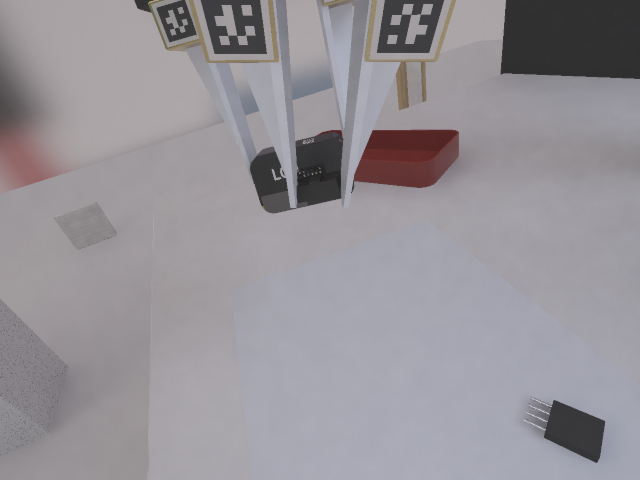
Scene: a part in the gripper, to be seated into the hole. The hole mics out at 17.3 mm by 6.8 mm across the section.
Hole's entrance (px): [307, 173]
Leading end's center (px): [323, 180]
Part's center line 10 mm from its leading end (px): [318, 188]
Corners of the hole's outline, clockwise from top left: [288, 171], [323, 162], [326, 176], [292, 184]
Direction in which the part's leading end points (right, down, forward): [0.21, -0.47, 0.86]
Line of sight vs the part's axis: 21°
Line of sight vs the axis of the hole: 14°
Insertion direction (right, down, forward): [0.00, -0.43, 0.90]
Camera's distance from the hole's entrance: 16.7 cm
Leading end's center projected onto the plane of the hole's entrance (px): [322, 173]
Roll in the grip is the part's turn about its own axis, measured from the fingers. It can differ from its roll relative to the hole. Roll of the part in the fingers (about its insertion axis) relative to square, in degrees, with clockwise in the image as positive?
-16°
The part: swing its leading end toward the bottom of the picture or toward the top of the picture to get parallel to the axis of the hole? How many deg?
3° down
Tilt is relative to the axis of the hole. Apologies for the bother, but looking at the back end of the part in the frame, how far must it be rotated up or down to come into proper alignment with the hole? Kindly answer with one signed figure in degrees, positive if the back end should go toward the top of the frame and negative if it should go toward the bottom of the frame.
+3°
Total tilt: 12°
